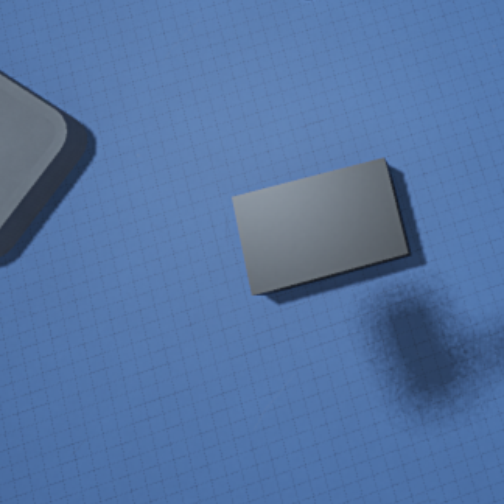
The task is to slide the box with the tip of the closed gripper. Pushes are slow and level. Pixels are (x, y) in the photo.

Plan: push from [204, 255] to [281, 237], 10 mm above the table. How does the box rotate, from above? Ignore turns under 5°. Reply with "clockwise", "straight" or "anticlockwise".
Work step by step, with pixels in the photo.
In the photo, it goes mostly right.
The center of mass is at [323, 227].
The push's line passes through the center of mass.
Pushing right, through the center of mass, slides it with almost no turn.
Answer: straight
